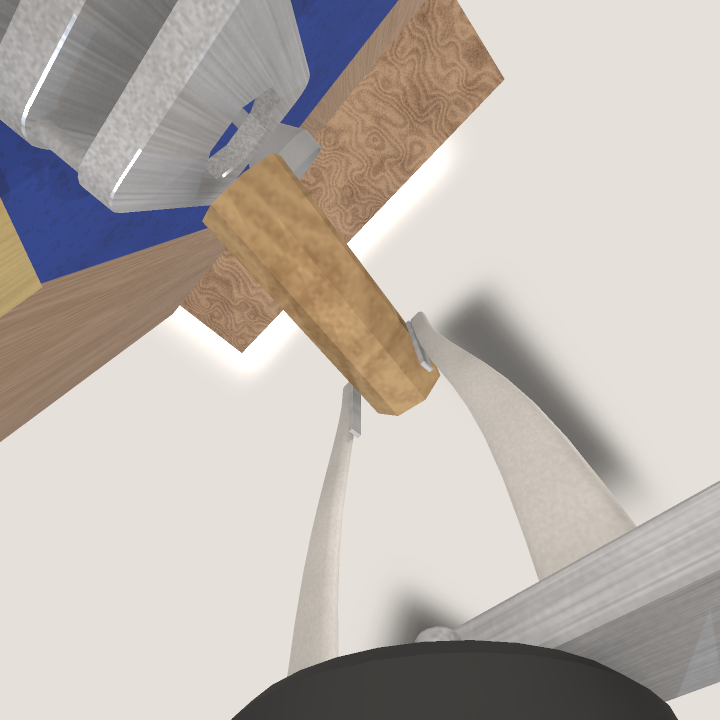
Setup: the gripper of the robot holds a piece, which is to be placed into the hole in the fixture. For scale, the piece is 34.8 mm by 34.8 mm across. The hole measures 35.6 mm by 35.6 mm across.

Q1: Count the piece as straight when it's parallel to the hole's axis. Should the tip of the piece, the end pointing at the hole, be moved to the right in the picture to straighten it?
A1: No
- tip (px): (241, 187)
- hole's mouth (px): (242, 139)
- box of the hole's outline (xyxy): [205, 90, 278, 180]
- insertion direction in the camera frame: [-0.70, -0.63, -0.34]
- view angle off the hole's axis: 75.8°
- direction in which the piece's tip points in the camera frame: [-0.60, -0.70, -0.38]
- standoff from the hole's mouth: 9 mm
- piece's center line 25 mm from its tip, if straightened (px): (294, 239)
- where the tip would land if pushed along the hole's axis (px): (221, 168)
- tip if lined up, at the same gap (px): (262, 160)
